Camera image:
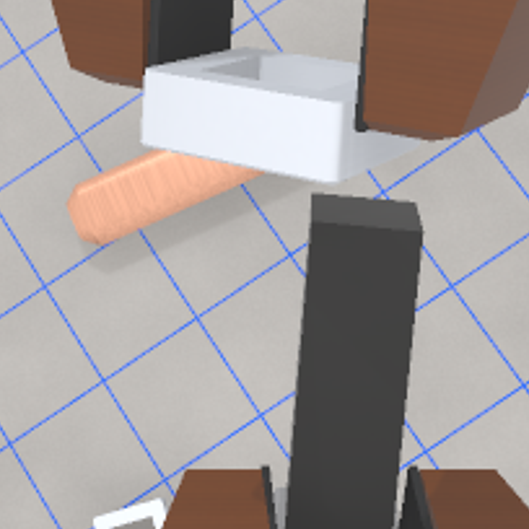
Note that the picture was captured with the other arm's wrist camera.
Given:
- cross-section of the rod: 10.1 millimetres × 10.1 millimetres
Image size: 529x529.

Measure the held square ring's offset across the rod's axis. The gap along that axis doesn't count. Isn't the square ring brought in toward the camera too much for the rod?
Yes
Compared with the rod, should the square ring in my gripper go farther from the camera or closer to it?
It should go farther from the camera.
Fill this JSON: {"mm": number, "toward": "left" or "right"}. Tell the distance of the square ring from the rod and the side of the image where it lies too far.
{"mm": 7.5, "toward": "left"}
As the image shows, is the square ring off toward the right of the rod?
No
